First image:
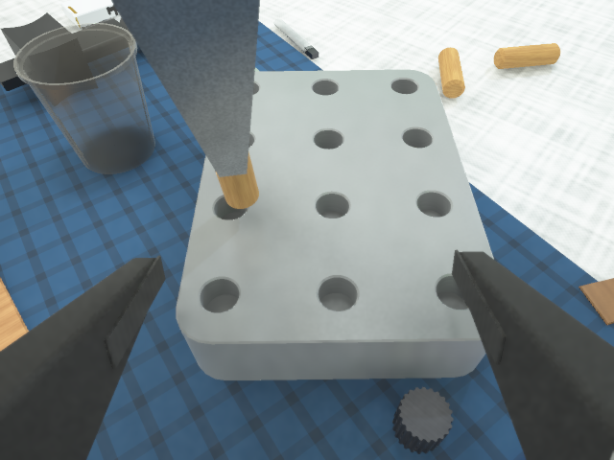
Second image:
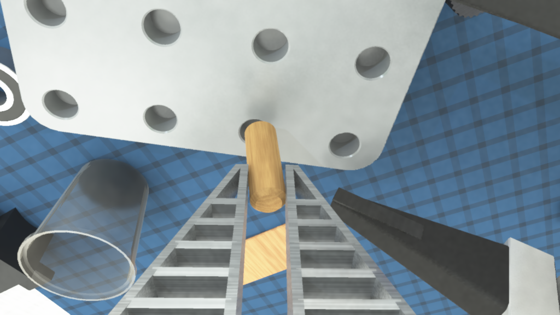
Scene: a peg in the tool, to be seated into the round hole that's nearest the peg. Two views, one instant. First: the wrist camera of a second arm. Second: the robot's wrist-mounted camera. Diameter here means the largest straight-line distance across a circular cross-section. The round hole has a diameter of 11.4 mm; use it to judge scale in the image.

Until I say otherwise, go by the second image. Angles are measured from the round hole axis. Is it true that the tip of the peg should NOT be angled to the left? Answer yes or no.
yes
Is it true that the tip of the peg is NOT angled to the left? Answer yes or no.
no
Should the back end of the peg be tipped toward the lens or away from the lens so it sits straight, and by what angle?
Toward the lens, 4°
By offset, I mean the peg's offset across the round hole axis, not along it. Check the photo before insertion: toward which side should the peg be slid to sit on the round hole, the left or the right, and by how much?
The left, 1.7 mm
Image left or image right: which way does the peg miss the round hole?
Image right
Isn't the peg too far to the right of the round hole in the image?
Yes
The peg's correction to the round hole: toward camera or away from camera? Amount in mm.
Away from camera, 4.8 mm.
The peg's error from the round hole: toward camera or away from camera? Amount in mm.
Toward camera, 4.8 mm.
